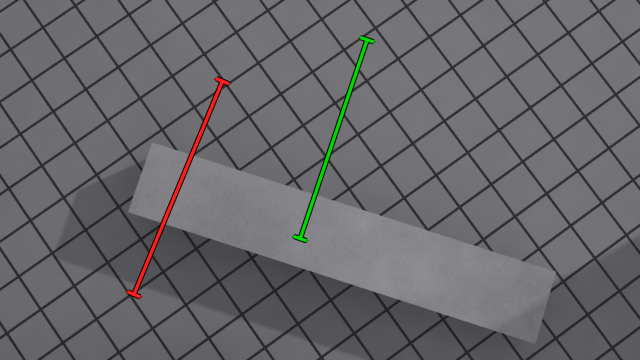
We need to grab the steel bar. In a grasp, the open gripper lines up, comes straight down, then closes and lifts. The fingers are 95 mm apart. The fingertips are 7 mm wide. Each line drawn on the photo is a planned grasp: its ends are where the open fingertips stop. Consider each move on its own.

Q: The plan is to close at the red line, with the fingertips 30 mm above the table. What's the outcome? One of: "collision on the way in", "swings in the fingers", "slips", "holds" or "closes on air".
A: closes on air

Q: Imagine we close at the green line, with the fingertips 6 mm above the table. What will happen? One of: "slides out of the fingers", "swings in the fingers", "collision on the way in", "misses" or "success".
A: collision on the way in
